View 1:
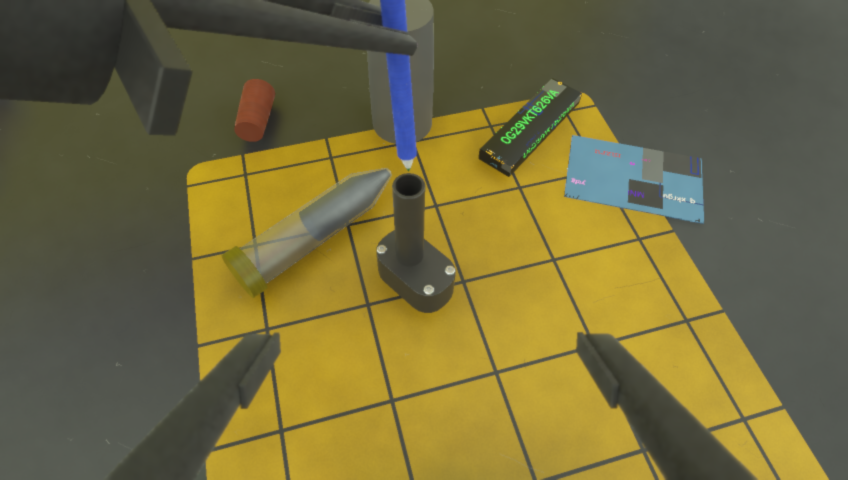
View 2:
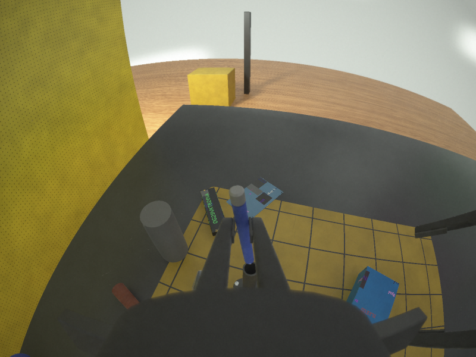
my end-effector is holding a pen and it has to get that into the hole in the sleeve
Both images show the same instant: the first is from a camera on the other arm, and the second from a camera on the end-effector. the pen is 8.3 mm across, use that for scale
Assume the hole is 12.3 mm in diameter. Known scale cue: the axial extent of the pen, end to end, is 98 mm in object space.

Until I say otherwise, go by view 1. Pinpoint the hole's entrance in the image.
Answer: (408, 185)
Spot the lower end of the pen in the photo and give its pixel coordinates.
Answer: (408, 170)
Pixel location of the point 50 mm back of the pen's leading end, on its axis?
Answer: (399, 75)
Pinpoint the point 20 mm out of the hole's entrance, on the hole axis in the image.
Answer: (408, 156)
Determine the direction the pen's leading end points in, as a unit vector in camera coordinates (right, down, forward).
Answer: [0.05, 0.62, 0.79]
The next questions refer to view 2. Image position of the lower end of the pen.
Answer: (250, 264)
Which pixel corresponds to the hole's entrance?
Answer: (250, 268)
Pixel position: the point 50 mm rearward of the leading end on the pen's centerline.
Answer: (244, 236)
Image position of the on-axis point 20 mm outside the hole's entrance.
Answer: (251, 259)
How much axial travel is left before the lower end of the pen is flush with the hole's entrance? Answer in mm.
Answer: 9.0 mm
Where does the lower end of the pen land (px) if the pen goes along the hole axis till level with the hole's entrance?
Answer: (249, 267)
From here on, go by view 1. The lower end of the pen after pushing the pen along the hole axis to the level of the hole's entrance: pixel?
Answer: (408, 183)
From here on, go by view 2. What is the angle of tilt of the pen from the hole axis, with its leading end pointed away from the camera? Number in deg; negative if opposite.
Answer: 0.9
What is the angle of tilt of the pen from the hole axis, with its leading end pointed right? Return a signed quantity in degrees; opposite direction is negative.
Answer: 6.0
